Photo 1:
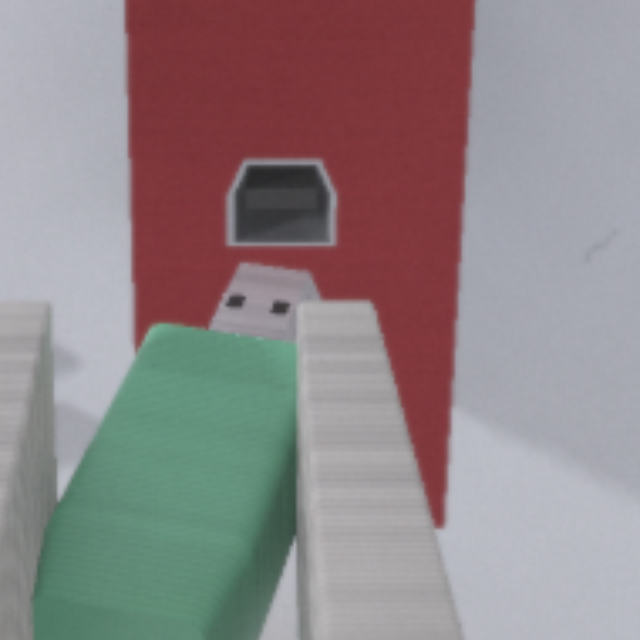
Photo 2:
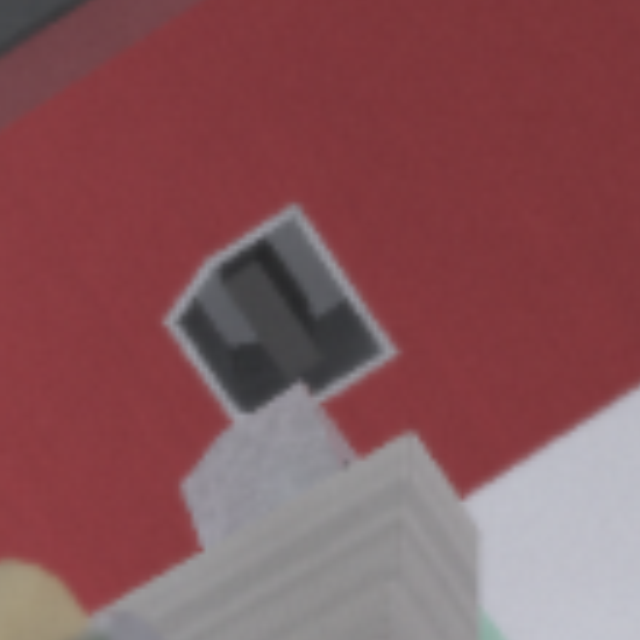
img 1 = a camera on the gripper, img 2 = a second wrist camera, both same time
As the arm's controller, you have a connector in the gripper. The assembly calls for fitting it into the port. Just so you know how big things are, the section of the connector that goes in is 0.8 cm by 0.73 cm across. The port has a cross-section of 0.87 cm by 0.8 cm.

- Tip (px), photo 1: (275, 304)
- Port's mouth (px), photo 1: (281, 203)
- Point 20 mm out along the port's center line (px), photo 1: (287, 329)
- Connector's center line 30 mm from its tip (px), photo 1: (168, 549)
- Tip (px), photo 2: (278, 481)
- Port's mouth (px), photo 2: (273, 326)
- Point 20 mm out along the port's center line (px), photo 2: (299, 452)
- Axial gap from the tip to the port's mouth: 19 mm
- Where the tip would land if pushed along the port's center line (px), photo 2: (255, 358)
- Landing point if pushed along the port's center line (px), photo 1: (271, 186)
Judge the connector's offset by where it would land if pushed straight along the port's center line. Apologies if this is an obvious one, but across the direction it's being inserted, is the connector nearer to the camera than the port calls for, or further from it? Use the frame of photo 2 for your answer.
further
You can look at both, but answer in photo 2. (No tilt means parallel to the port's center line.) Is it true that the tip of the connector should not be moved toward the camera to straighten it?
Yes
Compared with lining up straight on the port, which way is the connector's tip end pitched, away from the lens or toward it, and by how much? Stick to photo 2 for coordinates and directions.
Toward the lens, 13°
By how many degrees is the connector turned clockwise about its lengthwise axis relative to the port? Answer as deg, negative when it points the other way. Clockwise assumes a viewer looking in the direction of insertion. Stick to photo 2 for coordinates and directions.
0
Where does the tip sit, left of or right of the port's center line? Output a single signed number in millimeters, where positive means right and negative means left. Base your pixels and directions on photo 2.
-1
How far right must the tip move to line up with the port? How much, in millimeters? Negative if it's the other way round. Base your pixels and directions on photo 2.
+1
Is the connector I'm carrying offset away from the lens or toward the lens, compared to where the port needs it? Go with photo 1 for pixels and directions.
It's offset toward the lens.
